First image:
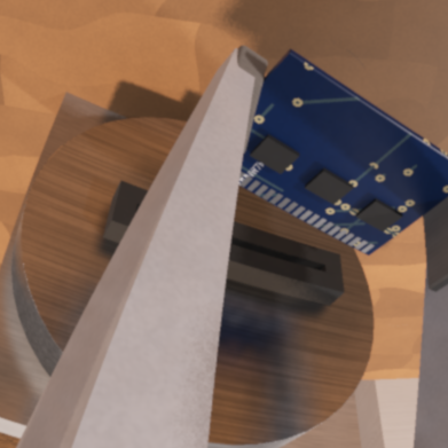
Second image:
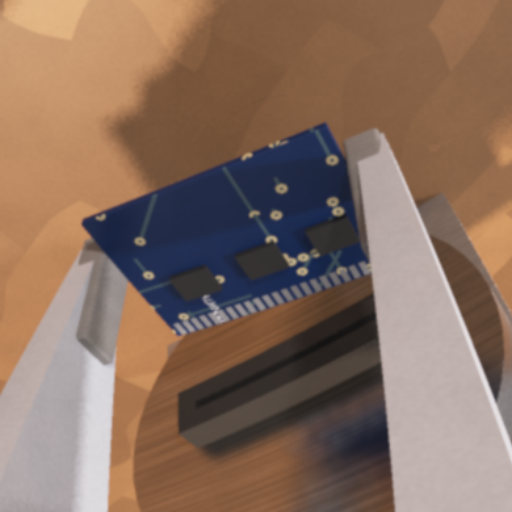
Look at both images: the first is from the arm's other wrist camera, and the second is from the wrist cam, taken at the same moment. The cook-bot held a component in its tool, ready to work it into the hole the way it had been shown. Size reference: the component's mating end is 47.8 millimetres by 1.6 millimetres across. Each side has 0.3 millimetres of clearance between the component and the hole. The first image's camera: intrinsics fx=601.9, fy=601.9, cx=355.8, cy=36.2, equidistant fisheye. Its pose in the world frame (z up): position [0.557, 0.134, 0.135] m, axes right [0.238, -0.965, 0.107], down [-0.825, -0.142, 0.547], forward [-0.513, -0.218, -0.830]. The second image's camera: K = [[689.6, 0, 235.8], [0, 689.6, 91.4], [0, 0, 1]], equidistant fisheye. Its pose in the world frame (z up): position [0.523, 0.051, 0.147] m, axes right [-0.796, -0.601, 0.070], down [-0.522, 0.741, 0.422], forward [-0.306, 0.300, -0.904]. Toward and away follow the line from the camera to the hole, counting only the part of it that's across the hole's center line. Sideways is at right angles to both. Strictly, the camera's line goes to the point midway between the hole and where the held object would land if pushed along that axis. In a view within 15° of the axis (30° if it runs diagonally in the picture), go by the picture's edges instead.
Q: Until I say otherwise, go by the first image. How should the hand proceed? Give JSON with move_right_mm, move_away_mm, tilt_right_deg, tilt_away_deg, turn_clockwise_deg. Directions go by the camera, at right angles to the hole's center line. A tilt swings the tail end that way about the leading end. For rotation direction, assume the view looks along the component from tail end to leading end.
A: {"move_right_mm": -4.4, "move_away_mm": -5.5, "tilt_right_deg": -7, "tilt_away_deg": -1, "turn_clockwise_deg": -7}
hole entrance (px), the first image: (235, 241)
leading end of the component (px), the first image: (286, 209)
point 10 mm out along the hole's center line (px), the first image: (254, 217)
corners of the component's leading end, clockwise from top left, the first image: (198, 155), (366, 250), (366, 255), (196, 160)
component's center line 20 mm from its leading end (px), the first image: (341, 160)
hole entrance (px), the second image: (290, 359)
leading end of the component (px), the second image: (283, 301)
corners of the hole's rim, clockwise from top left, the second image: (195, 401), (391, 301), (394, 308), (195, 409)
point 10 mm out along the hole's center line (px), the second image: (264, 333)
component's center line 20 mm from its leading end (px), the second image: (236, 235)
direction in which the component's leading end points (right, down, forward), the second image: [0.46, 0.77, 0.45]
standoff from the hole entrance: 12.9 mm
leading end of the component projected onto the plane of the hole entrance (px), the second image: (315, 336)
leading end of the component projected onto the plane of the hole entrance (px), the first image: (260, 240)
